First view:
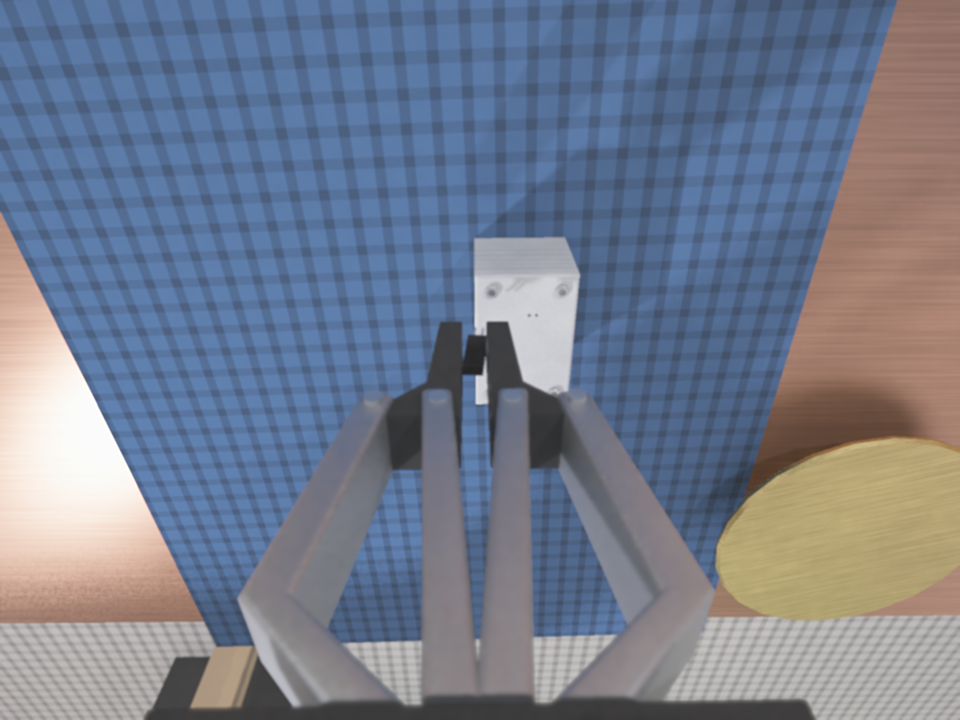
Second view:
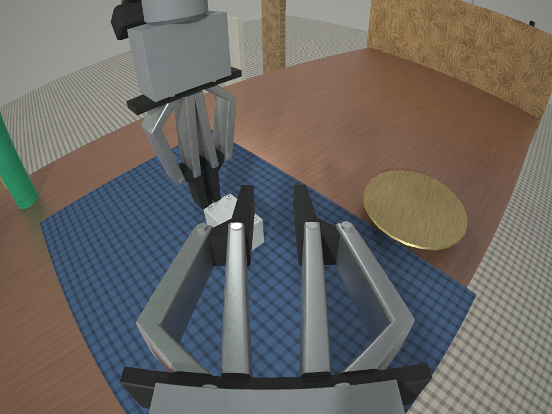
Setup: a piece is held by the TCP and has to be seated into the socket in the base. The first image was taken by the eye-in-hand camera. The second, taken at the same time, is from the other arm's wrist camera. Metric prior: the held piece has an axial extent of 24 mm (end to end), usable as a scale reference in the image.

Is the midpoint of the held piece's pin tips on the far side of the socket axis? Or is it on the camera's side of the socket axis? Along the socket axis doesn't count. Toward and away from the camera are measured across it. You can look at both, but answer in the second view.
Camera's side

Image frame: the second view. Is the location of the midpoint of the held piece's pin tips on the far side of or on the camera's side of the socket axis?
Camera's side

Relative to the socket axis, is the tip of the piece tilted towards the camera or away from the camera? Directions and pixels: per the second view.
Away

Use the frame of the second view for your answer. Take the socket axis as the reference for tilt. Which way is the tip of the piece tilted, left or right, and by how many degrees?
Right, 4 degrees

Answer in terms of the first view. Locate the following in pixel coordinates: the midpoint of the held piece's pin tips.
(479, 328)

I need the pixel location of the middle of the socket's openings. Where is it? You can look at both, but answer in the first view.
(532, 315)

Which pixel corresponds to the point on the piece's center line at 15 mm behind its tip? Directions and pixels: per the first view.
(475, 353)

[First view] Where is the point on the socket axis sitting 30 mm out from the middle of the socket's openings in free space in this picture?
(542, 363)

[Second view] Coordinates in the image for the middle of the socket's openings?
(227, 206)

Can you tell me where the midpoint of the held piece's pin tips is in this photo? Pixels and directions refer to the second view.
(210, 208)

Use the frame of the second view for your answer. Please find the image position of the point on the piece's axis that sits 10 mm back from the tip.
(208, 200)

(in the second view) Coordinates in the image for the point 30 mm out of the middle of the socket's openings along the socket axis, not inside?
(223, 183)

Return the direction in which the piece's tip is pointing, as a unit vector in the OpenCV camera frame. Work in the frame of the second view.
[0.06, 0.66, 0.75]

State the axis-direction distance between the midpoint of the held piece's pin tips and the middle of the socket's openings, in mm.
9.6 mm

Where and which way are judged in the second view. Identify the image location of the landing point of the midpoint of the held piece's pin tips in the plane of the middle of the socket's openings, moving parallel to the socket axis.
(212, 215)

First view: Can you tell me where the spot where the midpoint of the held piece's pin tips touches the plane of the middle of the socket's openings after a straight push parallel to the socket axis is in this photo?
(479, 314)
